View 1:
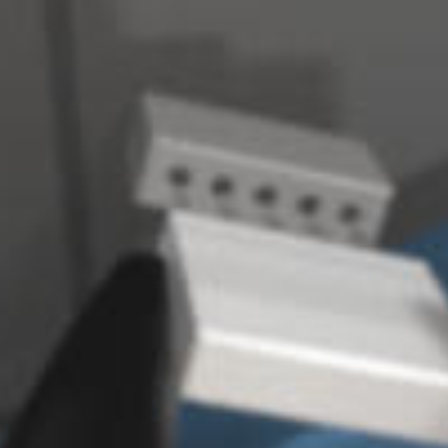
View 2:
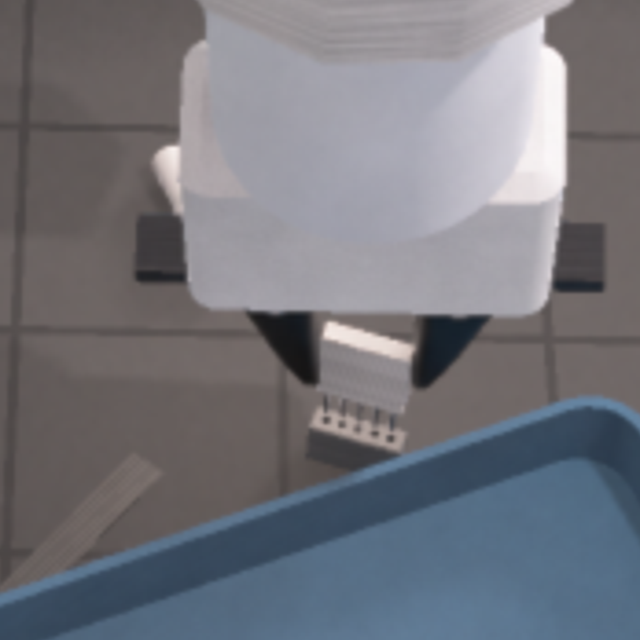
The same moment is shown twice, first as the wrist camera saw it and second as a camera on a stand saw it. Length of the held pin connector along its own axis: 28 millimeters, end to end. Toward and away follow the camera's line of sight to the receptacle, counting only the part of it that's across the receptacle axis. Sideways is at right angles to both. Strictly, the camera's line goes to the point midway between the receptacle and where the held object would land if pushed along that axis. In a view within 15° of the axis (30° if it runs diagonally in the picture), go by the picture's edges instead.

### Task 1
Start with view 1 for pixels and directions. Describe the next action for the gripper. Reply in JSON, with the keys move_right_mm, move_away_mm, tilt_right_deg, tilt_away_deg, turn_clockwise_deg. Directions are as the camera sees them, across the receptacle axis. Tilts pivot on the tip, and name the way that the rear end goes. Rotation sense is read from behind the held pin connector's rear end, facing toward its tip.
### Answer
{"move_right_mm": 0.2, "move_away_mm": 0.0, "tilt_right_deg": 0, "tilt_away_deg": 0, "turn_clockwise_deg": 0}
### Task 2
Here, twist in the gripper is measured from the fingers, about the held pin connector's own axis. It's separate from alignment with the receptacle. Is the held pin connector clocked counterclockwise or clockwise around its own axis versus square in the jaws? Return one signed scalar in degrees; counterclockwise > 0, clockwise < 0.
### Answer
-16
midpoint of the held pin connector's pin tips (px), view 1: [270, 215]
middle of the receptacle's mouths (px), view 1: [265, 198]
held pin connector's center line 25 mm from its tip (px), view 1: [334, 373]
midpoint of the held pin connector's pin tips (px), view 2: [358, 419]
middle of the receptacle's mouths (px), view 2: [358, 429]
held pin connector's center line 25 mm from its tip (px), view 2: [367, 349]
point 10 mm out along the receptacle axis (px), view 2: [361, 401]
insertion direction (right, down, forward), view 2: [0.01, 0.58, 0.81]
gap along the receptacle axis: 3.5 mm
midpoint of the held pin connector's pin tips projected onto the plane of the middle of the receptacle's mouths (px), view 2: [357, 429]
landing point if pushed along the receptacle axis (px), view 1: [263, 198]
